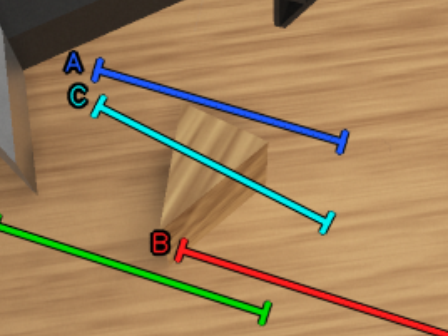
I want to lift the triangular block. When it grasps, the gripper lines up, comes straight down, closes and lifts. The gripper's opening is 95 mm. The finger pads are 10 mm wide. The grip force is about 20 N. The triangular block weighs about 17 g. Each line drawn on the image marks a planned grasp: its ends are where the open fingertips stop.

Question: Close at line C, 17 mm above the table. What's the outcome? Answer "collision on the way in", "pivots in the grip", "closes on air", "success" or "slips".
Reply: success
